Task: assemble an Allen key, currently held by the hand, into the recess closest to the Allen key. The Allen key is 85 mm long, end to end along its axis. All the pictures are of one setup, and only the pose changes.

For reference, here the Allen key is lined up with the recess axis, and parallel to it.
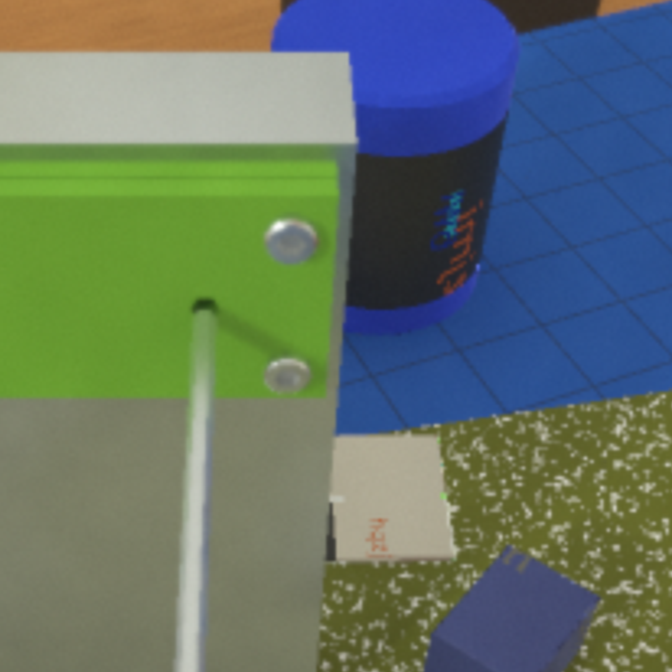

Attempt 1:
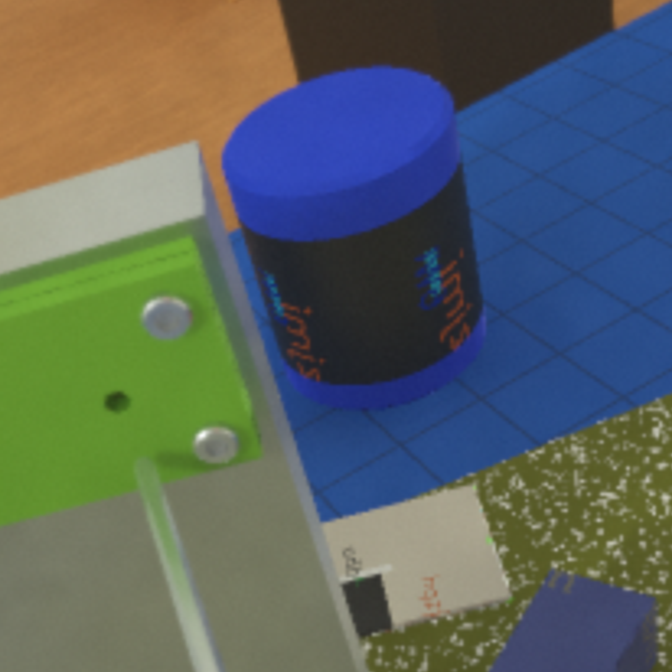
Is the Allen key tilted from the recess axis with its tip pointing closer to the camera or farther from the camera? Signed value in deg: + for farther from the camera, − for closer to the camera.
14
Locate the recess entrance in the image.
(117, 403)
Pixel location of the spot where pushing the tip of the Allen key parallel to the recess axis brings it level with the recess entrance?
(143, 454)

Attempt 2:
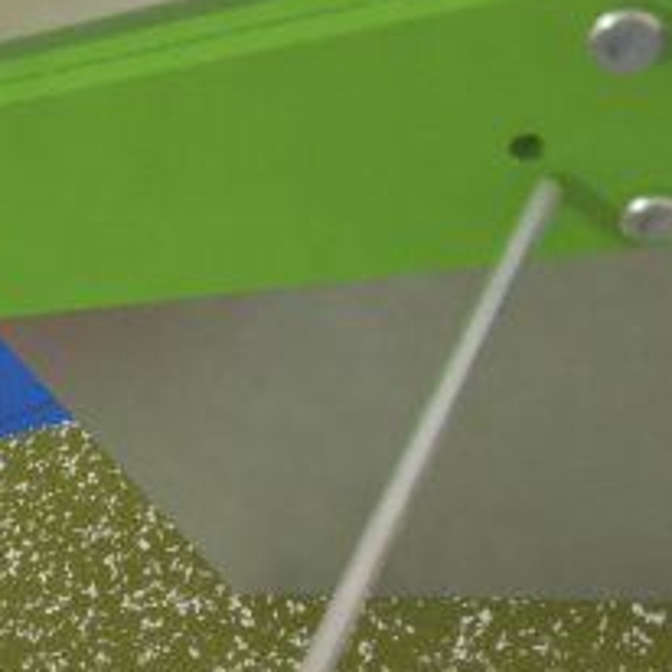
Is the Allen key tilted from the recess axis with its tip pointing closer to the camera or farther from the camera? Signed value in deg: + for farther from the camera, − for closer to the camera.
-16
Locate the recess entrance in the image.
(527, 149)
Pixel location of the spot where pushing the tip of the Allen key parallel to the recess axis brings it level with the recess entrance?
(549, 178)

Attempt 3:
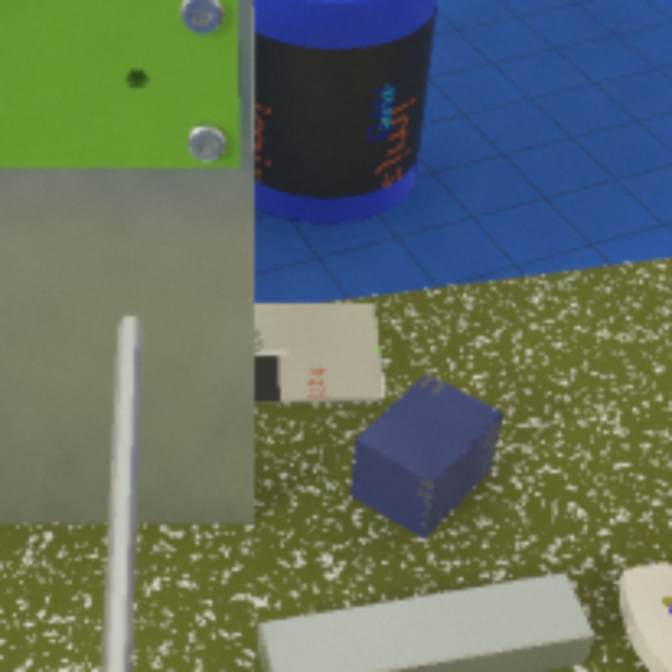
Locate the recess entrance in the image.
(137, 80)
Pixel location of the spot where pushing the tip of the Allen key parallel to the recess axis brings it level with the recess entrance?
(155, 81)

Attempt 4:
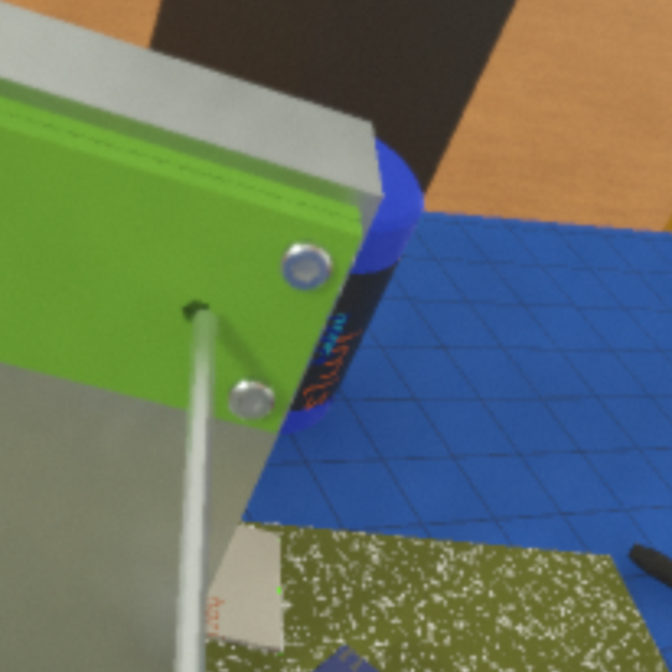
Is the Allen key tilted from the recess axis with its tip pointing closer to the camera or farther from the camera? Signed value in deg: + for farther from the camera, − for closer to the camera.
-7
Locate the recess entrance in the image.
(196, 312)
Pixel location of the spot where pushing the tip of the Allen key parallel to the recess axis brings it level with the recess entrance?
(205, 308)

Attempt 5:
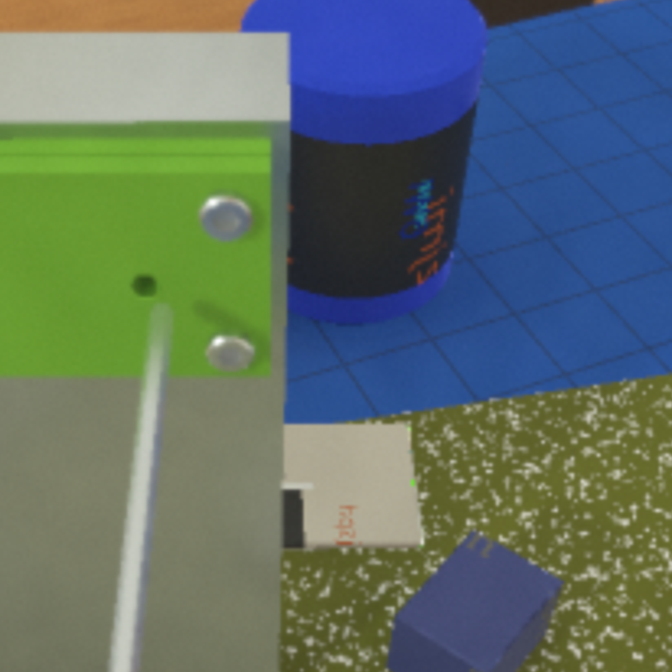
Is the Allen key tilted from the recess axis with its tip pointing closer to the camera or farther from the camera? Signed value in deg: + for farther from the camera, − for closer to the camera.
-1
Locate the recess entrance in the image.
(145, 287)
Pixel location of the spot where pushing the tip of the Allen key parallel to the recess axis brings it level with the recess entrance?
(164, 286)

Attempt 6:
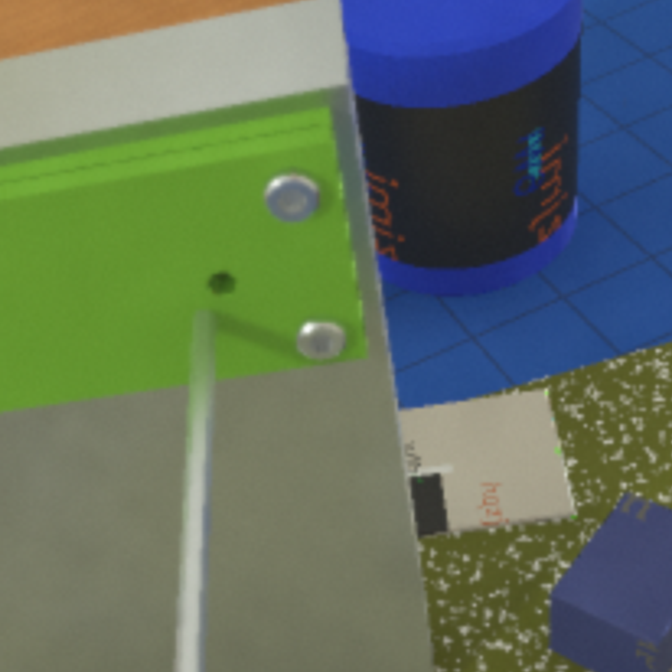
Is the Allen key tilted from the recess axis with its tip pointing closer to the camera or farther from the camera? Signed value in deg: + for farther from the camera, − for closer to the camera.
0
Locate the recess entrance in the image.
(222, 284)
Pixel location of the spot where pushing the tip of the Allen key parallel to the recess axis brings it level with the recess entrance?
(204, 316)

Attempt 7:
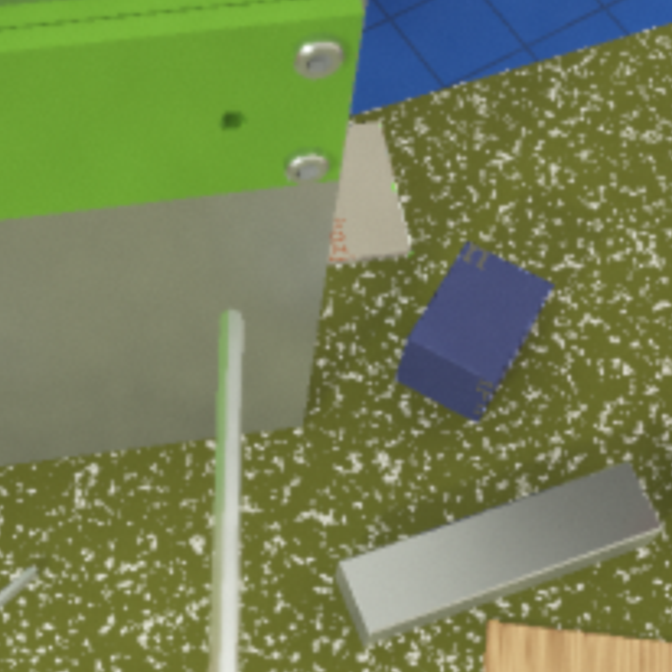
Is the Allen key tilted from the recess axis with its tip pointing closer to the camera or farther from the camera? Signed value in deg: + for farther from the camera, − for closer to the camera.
20
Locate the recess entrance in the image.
(232, 121)
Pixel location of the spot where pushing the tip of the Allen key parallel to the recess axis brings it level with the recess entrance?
(198, 124)
